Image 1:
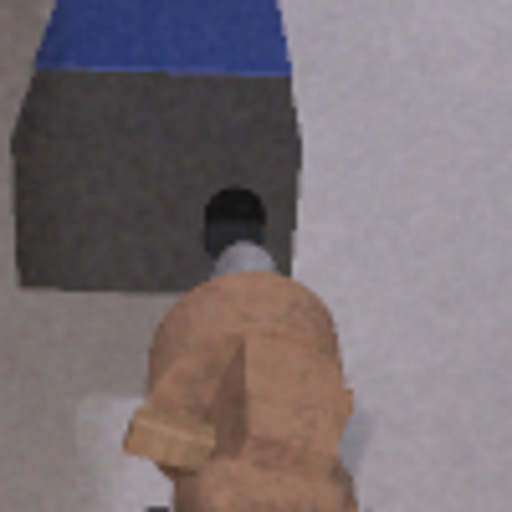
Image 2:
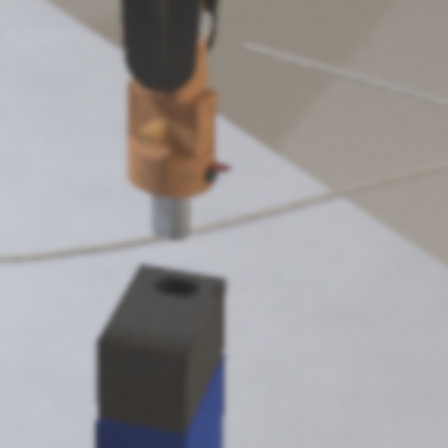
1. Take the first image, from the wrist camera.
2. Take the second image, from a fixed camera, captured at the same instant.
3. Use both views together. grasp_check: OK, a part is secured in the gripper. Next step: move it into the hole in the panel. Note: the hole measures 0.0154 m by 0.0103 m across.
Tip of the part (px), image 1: (238, 279)
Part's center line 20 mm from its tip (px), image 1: (242, 357)
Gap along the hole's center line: 20 mm
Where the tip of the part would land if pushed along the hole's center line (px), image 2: (169, 285)

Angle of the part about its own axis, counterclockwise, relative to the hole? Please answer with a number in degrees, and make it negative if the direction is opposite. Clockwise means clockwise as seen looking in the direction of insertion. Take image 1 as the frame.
-17.4

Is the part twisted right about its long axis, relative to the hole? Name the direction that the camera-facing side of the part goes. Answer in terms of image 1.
Yes
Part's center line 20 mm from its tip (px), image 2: (170, 178)
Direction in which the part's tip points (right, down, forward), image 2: [0.00, 0.91, 0.42]

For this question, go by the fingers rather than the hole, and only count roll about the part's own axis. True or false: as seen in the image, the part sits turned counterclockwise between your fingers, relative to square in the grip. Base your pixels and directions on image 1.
False
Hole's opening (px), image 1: (234, 227)
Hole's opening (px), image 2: (176, 286)
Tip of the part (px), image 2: (170, 232)

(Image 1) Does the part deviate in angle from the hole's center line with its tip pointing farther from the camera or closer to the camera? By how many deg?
0.0°
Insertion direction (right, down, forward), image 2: [0.00, 0.91, 0.42]

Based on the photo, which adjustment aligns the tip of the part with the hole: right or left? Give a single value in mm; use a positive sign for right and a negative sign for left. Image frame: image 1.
0
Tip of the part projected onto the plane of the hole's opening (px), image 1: (235, 214)
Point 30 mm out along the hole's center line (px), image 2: (178, 206)

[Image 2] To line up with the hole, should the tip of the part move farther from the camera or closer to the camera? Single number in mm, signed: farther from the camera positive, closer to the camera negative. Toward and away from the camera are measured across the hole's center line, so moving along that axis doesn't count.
-1
